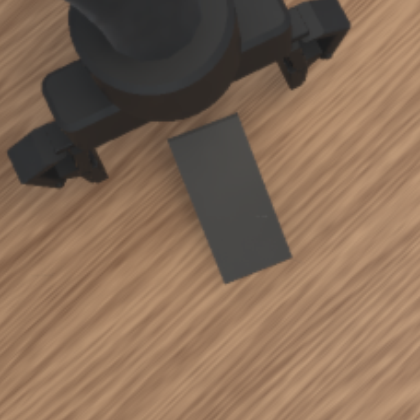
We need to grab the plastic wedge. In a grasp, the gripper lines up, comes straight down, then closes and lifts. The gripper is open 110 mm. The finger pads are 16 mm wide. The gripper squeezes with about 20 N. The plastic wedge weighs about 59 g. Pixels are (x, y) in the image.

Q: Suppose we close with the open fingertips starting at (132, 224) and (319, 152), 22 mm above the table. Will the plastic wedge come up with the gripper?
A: Yes
